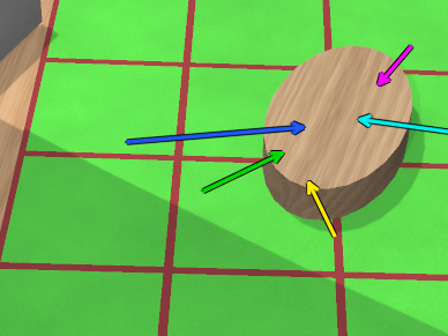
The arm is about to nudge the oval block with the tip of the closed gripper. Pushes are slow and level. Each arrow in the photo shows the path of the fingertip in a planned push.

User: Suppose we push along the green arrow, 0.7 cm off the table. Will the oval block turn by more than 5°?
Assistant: No
